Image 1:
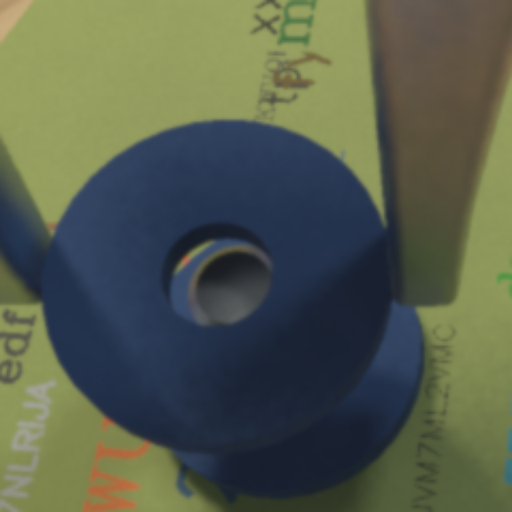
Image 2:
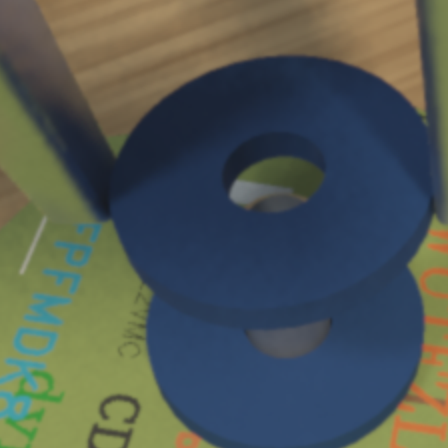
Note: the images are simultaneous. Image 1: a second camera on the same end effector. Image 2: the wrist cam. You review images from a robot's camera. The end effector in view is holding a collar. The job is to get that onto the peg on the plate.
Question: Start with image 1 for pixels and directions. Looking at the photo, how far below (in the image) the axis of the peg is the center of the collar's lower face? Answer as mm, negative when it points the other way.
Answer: 1.6

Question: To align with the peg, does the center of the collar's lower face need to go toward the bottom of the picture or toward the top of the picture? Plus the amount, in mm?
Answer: Up, 1.6 mm

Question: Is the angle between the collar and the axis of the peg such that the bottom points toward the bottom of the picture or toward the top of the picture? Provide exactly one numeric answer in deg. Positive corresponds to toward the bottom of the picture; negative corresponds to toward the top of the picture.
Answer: -1

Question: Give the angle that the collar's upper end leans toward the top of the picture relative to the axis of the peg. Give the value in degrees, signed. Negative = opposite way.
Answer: -1
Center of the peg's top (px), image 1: (233, 286)
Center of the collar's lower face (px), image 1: (224, 288)
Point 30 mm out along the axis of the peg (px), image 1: (139, 156)
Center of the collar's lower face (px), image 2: (279, 195)
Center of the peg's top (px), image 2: (280, 224)
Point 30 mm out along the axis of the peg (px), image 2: (265, 38)
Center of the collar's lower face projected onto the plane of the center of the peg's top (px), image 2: (281, 213)
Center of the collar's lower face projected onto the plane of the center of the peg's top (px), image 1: (233, 300)
